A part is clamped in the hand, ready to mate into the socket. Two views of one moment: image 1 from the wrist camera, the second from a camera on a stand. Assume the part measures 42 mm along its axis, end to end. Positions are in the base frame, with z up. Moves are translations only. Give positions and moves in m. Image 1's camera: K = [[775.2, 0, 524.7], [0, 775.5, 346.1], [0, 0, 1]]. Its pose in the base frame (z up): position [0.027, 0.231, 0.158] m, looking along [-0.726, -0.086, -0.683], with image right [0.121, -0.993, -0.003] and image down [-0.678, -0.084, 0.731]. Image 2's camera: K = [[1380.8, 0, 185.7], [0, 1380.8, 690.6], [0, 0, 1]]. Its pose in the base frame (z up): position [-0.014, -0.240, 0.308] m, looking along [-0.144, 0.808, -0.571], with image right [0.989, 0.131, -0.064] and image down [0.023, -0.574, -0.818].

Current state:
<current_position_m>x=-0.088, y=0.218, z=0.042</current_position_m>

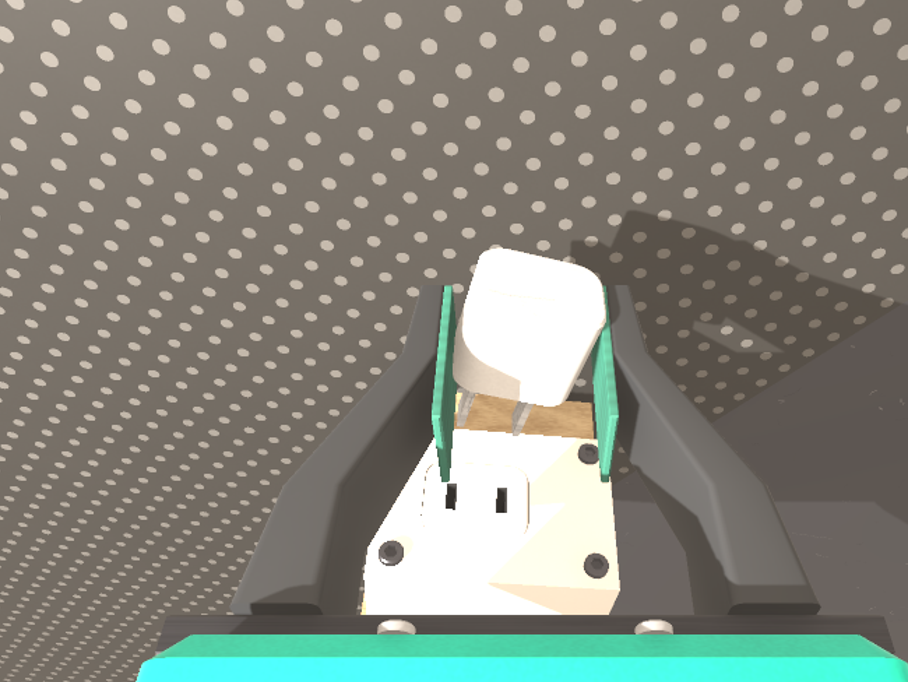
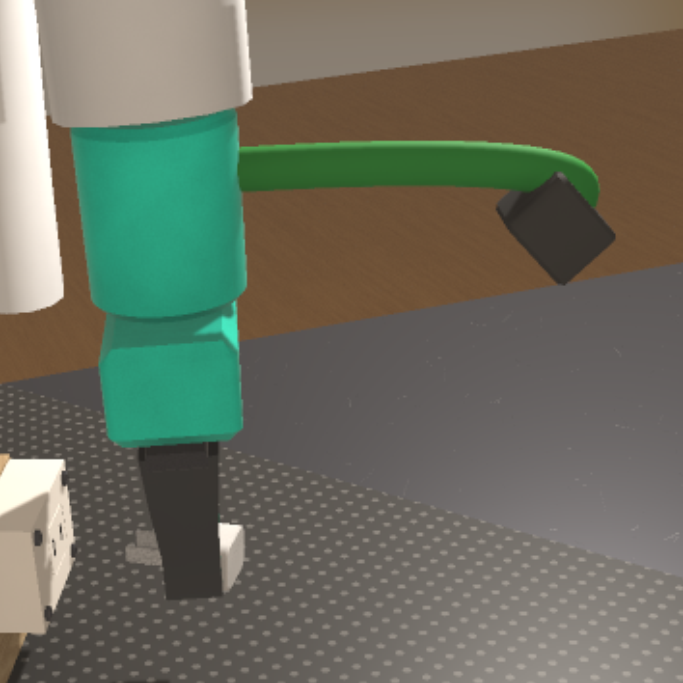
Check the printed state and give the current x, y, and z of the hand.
x=-0.088, y=0.218, z=0.042
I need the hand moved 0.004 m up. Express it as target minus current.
x=0.000, y=0.000, z=0.004
